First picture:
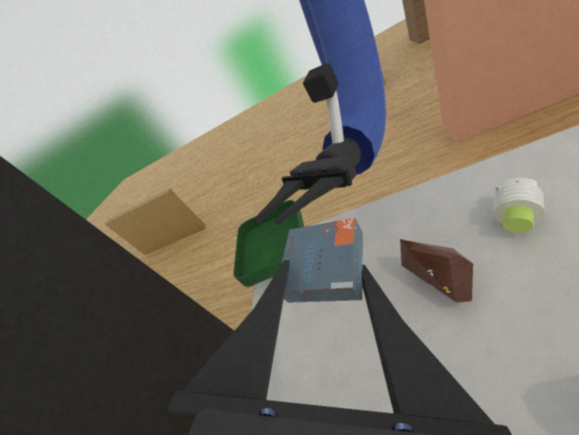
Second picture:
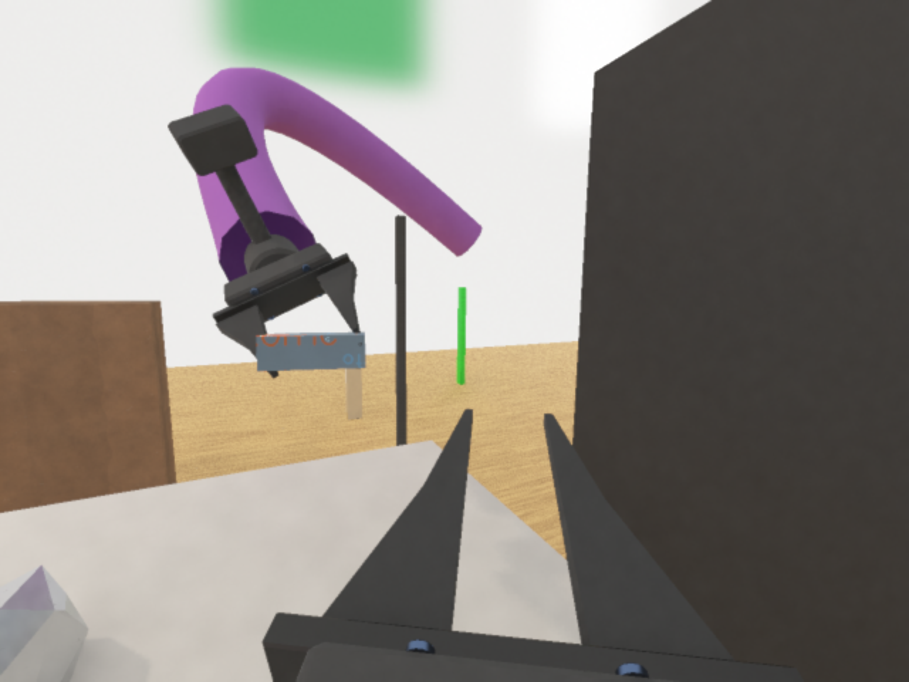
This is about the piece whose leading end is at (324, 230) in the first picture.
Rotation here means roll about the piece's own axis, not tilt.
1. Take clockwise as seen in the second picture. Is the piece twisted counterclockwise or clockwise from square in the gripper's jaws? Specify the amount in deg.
27 degrees clockwise

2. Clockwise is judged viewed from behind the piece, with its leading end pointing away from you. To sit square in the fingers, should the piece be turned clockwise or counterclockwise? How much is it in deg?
27 degrees clockwise

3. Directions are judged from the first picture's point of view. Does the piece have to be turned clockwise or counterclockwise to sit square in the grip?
Clockwise
